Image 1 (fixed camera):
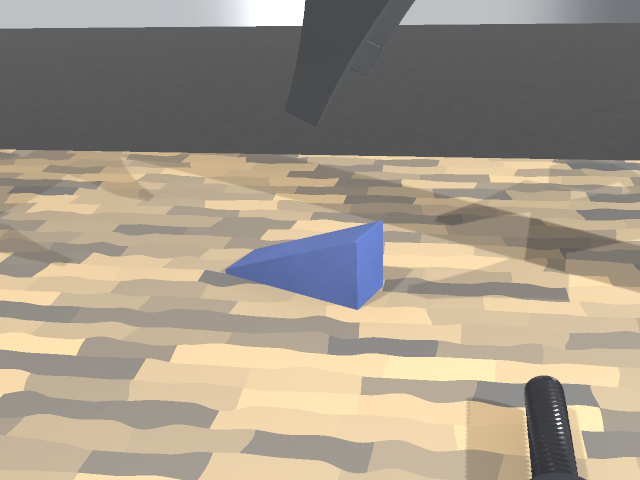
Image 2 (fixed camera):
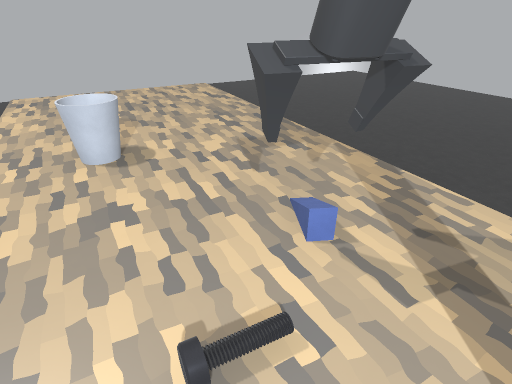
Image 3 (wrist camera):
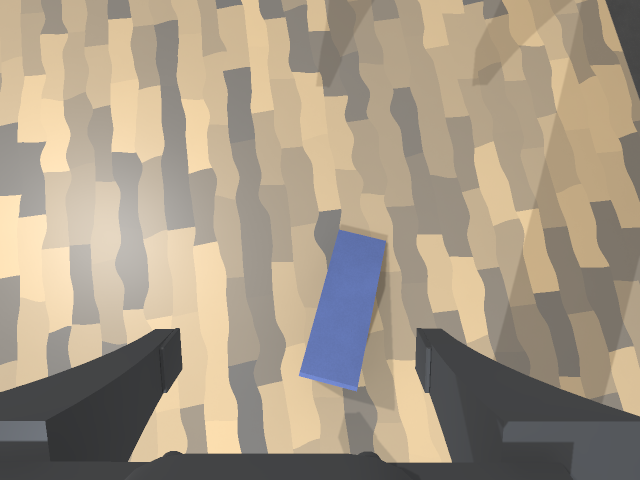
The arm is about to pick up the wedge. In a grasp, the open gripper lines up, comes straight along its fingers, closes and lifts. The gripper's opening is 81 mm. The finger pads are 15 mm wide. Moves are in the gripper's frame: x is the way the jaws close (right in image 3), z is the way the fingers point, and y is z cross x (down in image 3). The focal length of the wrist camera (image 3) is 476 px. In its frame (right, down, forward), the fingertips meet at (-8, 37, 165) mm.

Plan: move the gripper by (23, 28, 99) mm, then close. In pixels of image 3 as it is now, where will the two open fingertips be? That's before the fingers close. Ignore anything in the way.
(278, 322) and (422, 321)

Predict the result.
It's held firmly, and lifts cleanly.

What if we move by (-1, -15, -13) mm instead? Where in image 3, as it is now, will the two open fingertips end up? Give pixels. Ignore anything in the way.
(163, 322) and (422, 321)

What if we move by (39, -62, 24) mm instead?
(295, 165) and (516, 164)

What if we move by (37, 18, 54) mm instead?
(297, 336) and (472, 336)

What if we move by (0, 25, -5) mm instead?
(181, 422) and (415, 422)
